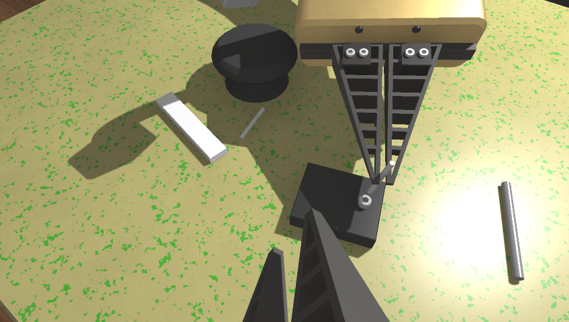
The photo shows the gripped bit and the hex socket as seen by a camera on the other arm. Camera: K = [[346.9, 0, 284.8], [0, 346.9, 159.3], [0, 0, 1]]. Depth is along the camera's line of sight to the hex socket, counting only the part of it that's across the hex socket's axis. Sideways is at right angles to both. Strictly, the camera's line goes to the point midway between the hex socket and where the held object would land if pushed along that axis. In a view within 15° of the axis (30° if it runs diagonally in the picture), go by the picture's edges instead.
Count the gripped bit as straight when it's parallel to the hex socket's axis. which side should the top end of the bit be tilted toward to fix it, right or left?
left

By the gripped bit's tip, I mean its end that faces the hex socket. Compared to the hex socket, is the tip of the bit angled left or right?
Left.

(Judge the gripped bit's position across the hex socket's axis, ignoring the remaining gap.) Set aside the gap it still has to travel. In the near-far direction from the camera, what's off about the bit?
It's too far from the camera.
